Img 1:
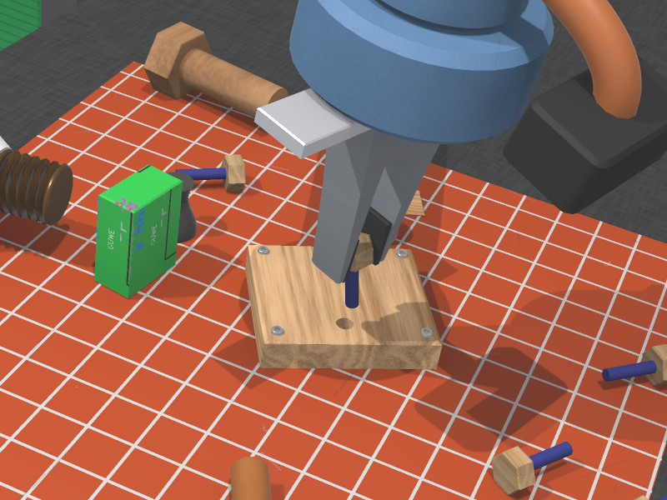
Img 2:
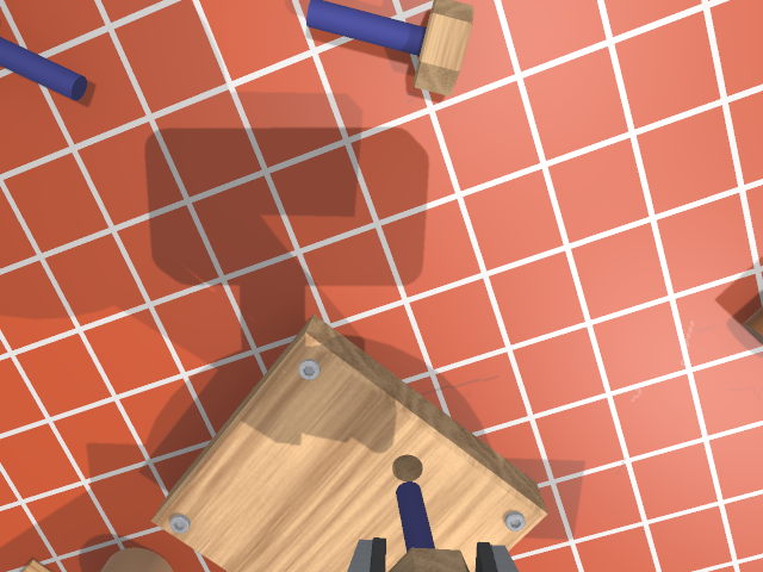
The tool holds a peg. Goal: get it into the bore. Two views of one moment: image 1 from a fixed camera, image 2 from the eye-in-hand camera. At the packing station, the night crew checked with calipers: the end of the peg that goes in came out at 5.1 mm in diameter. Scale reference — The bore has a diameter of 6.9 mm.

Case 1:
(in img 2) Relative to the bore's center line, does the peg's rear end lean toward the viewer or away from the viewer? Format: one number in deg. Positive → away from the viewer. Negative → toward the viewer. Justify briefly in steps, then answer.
If it were straight, the peg would be seen about 35° from end-on
It's seen about 40° from end-on
Its rear end leans 40 - 35 = 5° away from the viewer, so its tip points toward the viewer
Answer: +5

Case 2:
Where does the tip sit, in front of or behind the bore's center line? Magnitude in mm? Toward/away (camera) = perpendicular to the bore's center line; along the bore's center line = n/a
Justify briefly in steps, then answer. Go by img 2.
Img 2: tip at (408, 491), bore at (407, 468)
Img 1: tip at (352, 303), bore at (344, 323)
Let g be the gap along the axis, d the offset away from img 2's camera, and s the offset to the right in img 2
s ≈ 0.2 mm
In img 2 it looks 4.6 mm out along the axis: 0.55 g + 0.84 d = 4.6
In img 1 it looks 7.8 mm out along the axis: 0.78 g + 0.35 d - 0.52 s = 7.8
Solving: g = 10.9 mm, d = -1.6 mm
Answer: 1.6 mm in front

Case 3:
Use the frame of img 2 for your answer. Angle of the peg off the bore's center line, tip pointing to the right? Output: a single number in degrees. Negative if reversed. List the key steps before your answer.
Tip at (408, 491)
10 mm back along its center line: (416, 527)
If it were straight, that would be at (408, 524)
The difference has a component of 7.4 px to the right
At about 5.35 px/mm, that's 7.4 / 5.35 = 1.4 mm
Its rear end leans asin(1.4 / 10) = 8° that way, so its tip points to the left
Answer: -8
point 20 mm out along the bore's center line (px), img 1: (352, 282)
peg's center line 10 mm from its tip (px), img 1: (352, 283)
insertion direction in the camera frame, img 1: [-0.14, 0.80, 0.58]
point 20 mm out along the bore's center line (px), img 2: (407, 528)
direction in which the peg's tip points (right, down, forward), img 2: [-0.10, -0.35, 0.93]
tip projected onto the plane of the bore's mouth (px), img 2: (408, 461)
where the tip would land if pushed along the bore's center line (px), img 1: (347, 326)

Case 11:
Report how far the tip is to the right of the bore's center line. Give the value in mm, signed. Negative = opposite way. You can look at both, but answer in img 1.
+1.3

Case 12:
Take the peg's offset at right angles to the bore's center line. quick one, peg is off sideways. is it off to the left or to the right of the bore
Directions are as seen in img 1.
to the right
